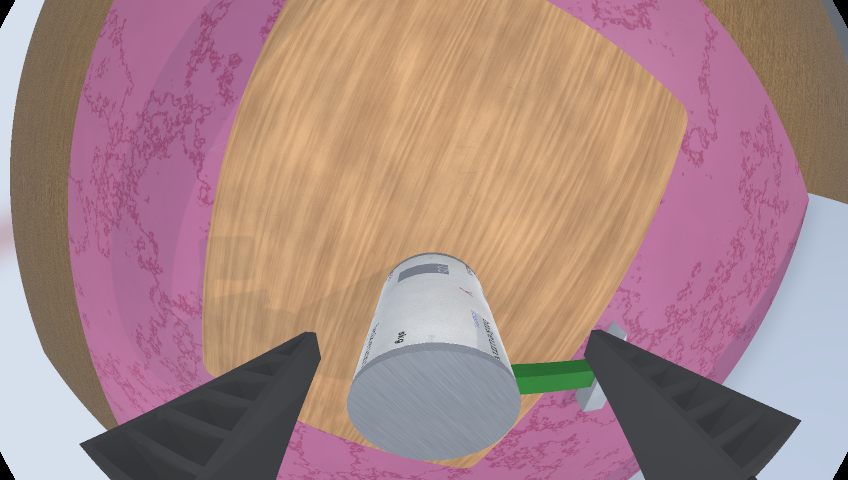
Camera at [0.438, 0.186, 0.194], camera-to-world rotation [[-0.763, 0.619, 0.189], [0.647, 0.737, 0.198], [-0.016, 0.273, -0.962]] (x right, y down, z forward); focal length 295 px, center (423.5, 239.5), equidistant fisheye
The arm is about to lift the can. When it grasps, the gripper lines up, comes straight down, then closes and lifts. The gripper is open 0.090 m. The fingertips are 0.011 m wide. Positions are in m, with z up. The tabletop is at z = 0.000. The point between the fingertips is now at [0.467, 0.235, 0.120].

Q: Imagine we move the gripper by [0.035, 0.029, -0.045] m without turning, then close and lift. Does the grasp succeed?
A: Yes

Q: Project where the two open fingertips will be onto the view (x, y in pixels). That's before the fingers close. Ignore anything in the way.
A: [345, 362] and [515, 363]

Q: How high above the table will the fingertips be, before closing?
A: 0.074 m
